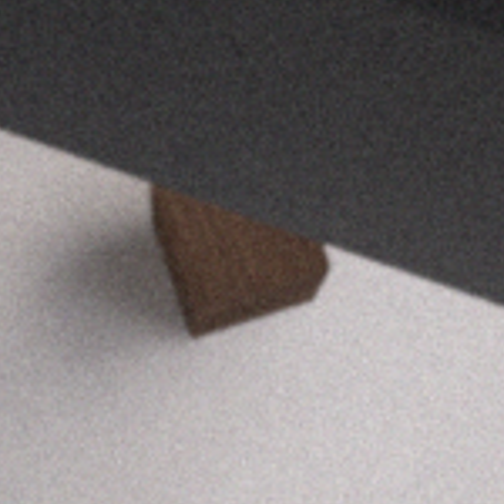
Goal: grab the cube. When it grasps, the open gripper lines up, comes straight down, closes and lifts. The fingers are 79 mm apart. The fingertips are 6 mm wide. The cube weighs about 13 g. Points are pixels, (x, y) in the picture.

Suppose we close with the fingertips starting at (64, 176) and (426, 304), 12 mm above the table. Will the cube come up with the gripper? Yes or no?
Yes
